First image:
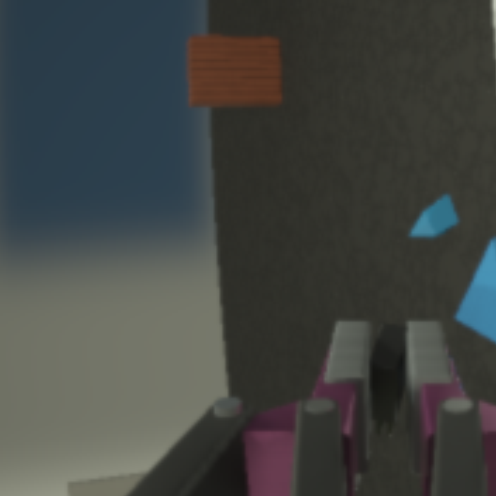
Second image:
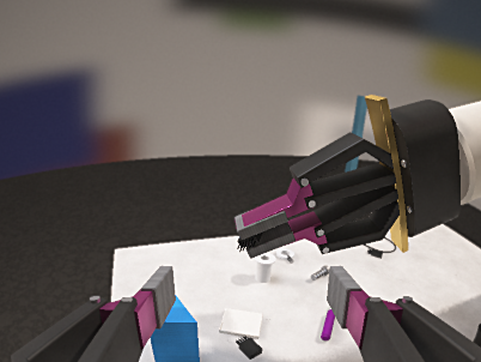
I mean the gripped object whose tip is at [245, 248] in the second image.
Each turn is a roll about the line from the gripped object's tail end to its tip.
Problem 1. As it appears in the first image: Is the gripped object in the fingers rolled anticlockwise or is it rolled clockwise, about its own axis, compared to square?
clockwise
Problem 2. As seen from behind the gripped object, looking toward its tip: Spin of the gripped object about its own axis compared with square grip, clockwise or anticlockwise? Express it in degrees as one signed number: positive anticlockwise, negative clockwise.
-11
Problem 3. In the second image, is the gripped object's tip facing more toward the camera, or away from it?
toward
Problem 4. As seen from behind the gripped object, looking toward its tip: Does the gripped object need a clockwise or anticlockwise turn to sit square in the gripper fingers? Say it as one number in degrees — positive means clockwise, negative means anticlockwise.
-11
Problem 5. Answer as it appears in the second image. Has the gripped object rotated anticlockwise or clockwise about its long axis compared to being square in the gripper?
anticlockwise
